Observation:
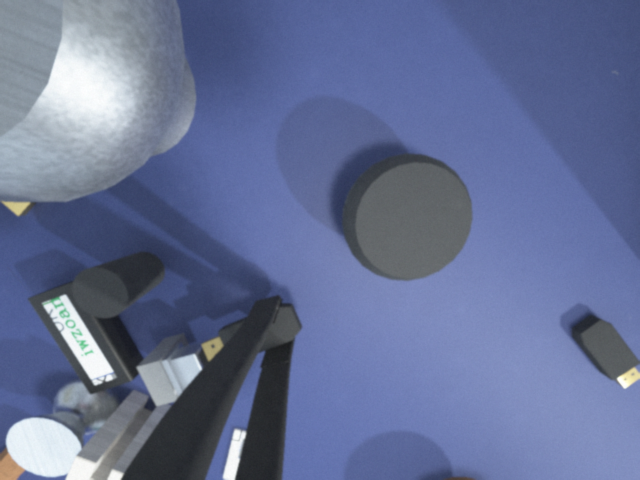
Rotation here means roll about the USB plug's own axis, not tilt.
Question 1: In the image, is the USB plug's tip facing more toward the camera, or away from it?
Away

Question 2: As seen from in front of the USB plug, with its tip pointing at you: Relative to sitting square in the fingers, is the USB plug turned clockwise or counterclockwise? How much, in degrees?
14° counterclockwise
